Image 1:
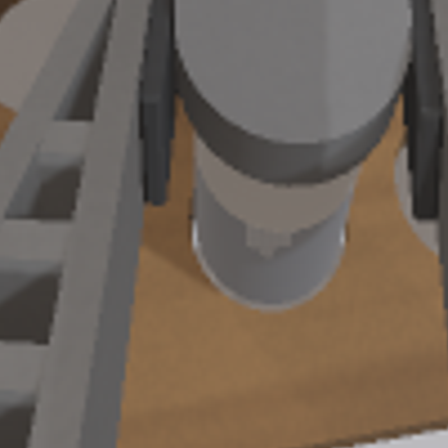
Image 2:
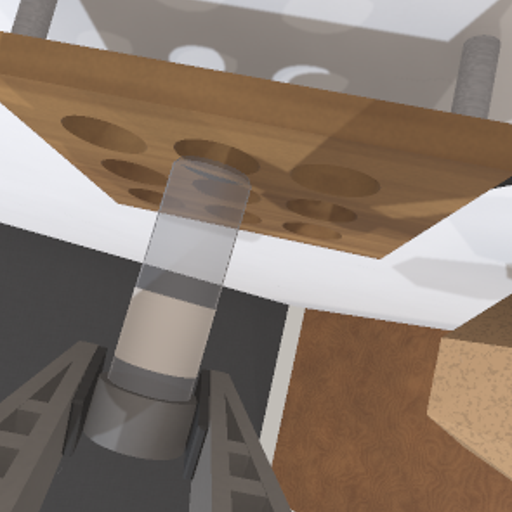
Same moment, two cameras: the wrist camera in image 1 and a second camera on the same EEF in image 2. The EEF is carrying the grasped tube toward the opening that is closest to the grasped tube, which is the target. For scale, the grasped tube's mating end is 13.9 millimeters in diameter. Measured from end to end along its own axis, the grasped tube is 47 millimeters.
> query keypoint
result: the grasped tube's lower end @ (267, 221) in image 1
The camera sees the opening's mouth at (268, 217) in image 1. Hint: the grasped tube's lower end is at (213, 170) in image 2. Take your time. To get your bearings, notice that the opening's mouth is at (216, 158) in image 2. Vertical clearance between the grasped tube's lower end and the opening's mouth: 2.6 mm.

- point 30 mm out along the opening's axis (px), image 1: (264, 114)
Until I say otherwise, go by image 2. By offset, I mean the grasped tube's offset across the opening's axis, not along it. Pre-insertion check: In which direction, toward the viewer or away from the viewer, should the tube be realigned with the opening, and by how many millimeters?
Away from the viewer, 1 mm
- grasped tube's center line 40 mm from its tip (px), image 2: (145, 399)
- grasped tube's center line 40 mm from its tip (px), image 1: (288, 52)
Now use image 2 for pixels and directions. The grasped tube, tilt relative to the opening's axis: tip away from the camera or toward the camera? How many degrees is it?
toward, 2°
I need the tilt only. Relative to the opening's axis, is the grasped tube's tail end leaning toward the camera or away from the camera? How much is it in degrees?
away, 2°
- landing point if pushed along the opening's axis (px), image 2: (217, 156)
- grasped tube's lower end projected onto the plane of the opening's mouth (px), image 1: (268, 229)
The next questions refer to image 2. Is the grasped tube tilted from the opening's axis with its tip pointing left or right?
right
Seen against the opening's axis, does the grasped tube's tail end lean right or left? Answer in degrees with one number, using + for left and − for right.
3
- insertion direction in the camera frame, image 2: [0.23, -0.97, 0.12]
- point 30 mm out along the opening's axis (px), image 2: (175, 327)
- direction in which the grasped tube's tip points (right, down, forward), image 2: [0.28, -0.96, 0.09]
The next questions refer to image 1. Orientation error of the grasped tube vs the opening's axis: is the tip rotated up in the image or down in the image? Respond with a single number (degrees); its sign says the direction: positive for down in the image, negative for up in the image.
2
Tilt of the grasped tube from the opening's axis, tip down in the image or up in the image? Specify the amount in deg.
down, 2°
